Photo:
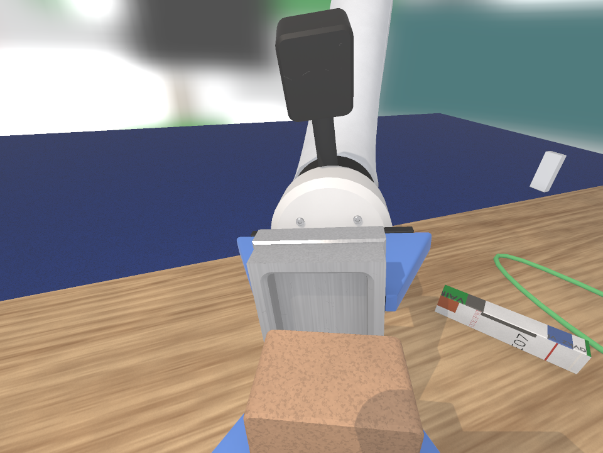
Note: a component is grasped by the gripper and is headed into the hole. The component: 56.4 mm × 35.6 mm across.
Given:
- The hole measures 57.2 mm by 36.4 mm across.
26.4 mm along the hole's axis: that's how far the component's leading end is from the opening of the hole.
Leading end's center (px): (331, 399)
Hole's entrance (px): (320, 336)
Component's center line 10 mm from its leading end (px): (330, 434)
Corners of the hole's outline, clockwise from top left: (264, 276), (368, 276), (368, 386), (284, 381)
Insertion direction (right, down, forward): [0.13, -0.46, 0.88]
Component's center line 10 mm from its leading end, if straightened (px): (329, 435)
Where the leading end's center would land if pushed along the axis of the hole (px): (334, 332)

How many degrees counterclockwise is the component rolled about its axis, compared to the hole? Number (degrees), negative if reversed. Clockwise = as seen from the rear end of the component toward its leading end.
-4

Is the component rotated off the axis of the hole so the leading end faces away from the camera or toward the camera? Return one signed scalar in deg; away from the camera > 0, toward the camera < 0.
1

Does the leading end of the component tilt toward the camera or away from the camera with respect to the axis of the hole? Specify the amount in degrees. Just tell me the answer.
Away, 1°

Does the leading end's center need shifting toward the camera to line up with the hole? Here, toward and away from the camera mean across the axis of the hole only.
No

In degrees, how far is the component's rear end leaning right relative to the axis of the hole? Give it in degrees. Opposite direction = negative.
1
